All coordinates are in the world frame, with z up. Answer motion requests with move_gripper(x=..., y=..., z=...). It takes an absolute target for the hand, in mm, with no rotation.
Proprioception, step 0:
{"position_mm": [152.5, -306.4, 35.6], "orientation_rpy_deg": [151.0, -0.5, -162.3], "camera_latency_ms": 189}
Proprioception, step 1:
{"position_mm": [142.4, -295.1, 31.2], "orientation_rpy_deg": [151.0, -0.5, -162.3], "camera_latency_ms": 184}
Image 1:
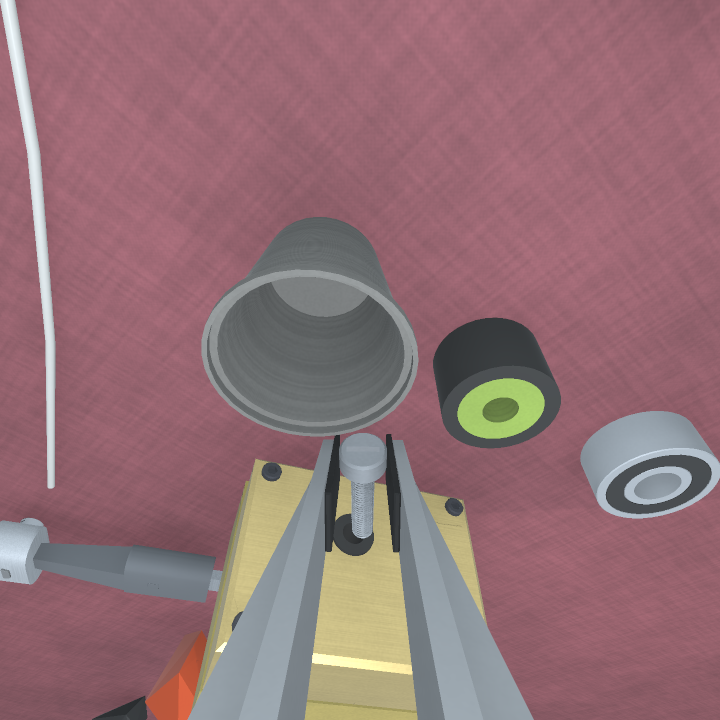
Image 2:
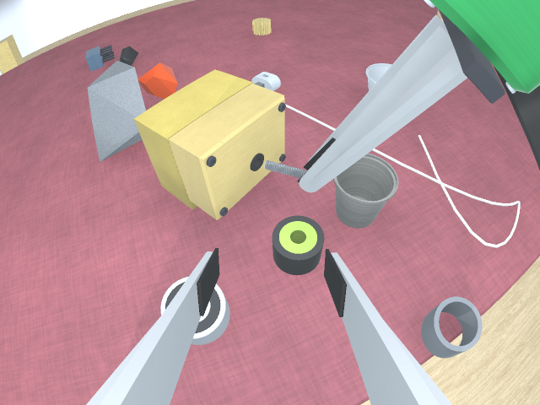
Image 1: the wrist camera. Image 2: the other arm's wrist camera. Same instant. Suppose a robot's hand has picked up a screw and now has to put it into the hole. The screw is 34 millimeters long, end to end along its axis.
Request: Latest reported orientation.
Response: [151.0, -0.5, -162.3]
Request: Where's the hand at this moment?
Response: [142.4, -295.1, 31.2]
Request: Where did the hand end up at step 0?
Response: [152.5, -306.4, 35.6]
